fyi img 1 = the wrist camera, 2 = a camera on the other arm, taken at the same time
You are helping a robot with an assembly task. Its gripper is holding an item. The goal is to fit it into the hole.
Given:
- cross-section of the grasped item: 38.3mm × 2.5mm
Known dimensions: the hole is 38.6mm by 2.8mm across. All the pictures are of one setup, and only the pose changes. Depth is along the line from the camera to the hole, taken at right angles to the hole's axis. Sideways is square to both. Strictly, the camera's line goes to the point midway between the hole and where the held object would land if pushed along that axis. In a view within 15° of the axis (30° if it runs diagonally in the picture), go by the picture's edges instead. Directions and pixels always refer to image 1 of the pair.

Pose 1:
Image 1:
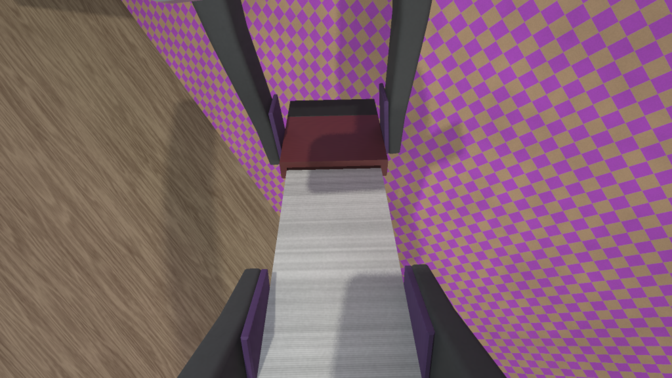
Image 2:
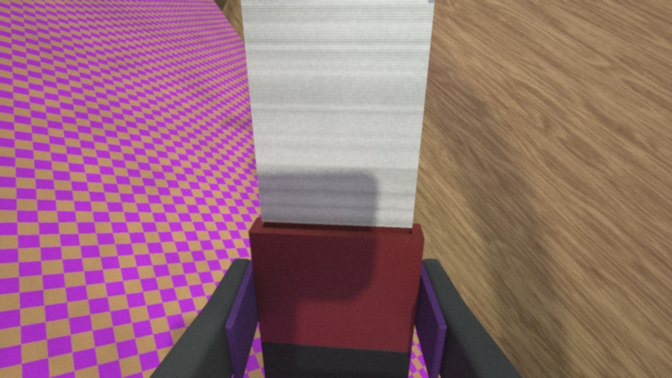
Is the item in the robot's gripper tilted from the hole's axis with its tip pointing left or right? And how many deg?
0°
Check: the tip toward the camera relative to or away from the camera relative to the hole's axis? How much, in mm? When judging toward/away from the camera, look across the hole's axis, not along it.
0.0 mm

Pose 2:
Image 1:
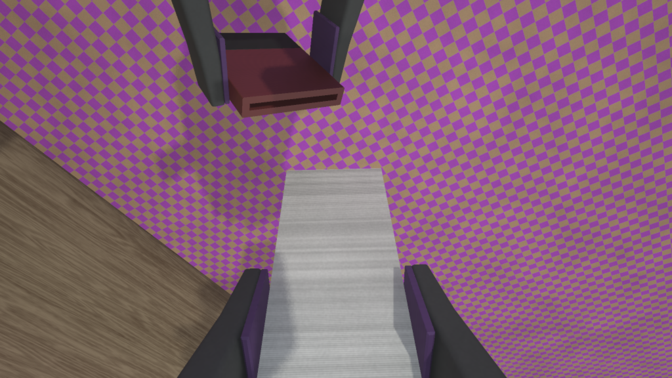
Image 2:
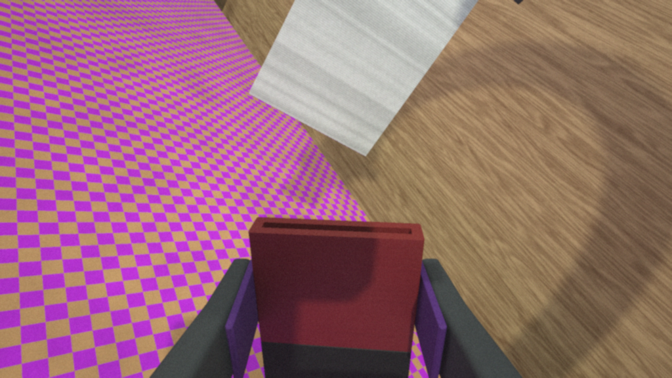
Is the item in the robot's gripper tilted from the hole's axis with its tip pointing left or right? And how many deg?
right, 22°
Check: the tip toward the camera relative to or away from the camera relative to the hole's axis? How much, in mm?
away, 21.4 mm

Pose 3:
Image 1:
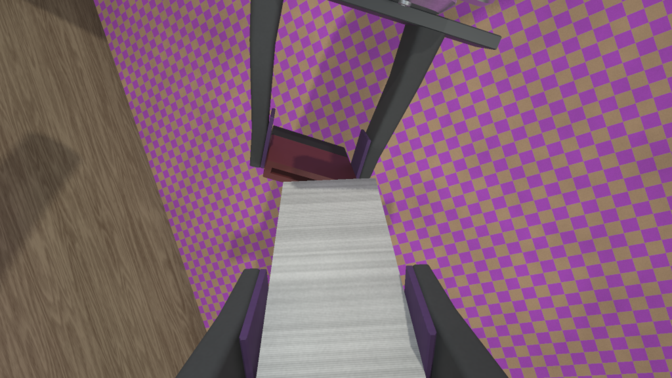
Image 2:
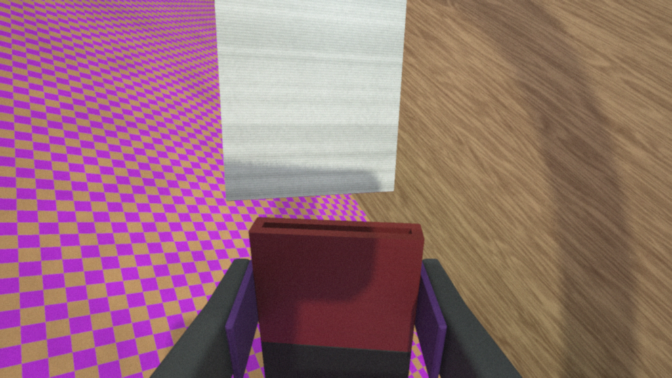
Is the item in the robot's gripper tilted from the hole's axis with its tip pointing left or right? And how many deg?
right, 5°
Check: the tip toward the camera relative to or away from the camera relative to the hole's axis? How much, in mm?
toward, 4.6 mm

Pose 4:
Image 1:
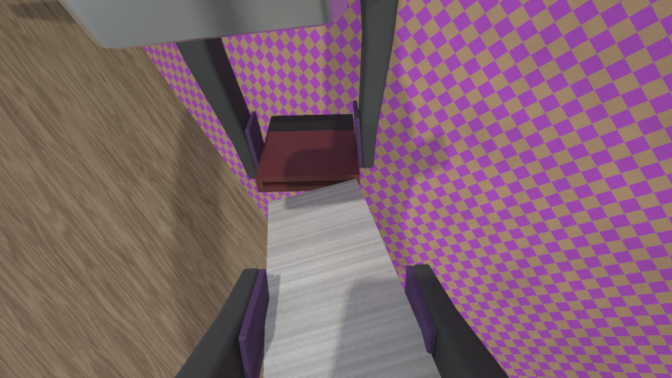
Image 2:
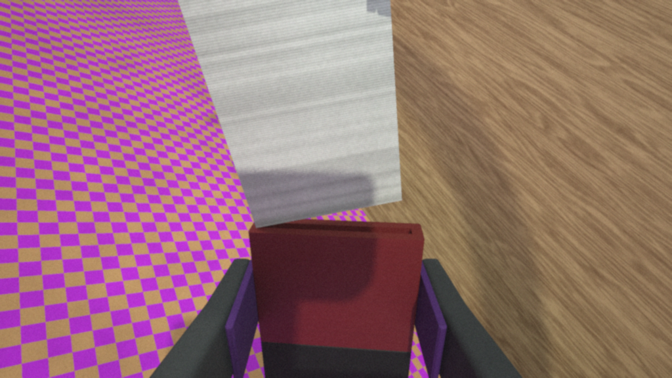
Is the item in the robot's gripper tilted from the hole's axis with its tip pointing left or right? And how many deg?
left, 7°
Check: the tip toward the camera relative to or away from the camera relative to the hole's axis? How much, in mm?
away, 2.1 mm

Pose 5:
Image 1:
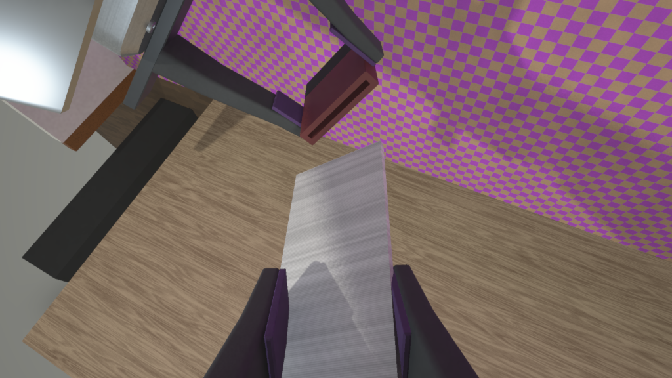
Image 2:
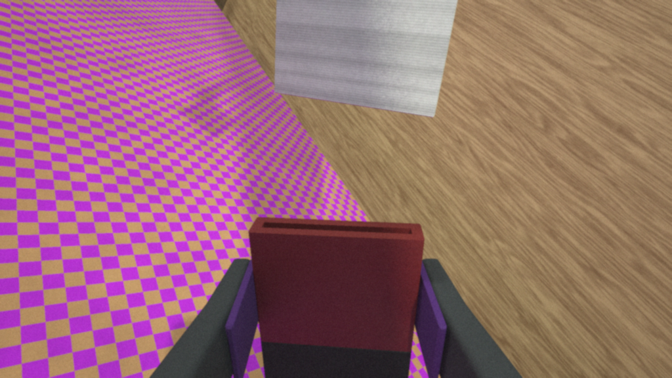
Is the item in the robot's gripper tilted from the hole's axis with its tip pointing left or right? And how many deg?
right, 3°
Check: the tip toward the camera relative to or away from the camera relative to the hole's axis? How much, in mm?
away, 4.1 mm
